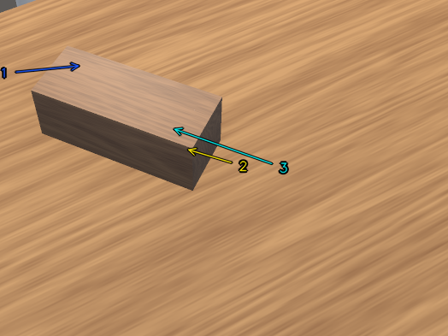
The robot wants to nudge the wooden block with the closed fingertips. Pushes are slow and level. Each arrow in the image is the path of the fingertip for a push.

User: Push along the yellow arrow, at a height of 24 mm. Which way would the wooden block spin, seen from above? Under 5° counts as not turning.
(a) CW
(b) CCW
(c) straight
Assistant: c
